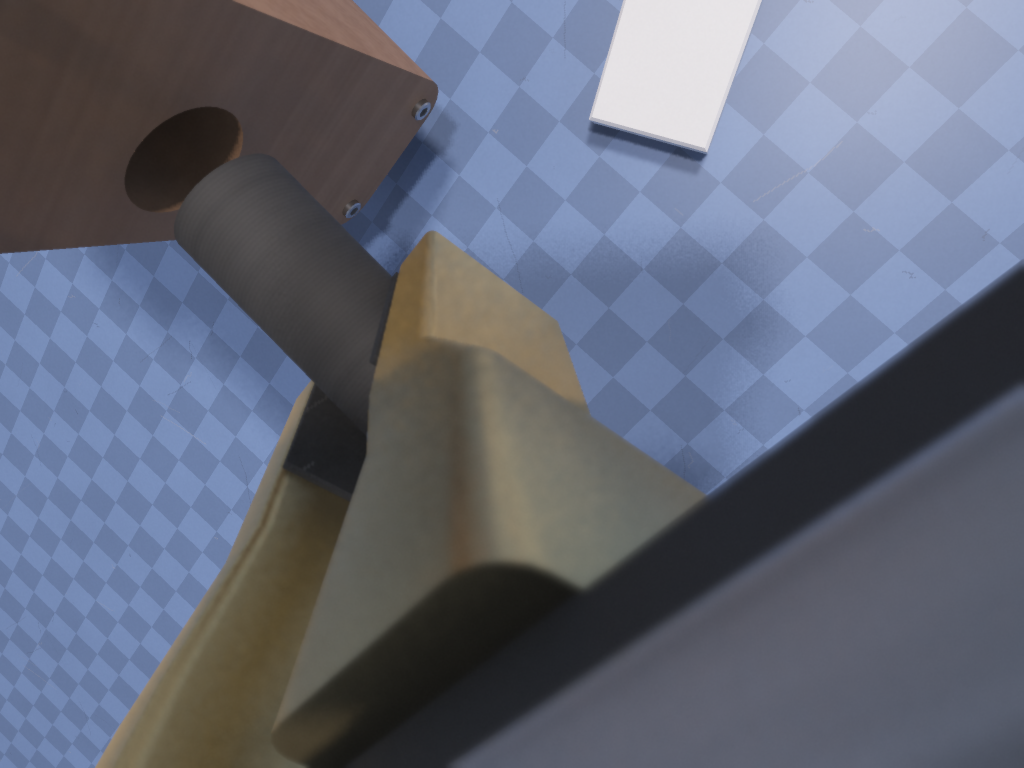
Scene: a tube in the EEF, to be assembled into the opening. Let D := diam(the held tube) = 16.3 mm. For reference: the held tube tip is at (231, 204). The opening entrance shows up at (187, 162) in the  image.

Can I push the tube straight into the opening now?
Yes. It's lined up and straight, so slide it straight in.
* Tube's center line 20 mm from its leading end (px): (340, 315)
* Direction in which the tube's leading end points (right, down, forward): [-0.70, -0.71, 0.03]
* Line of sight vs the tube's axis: 61°
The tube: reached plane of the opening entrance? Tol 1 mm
No
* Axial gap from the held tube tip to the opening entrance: 8.0 mm
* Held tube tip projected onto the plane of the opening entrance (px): (188, 160)
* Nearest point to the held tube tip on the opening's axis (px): (231, 206)
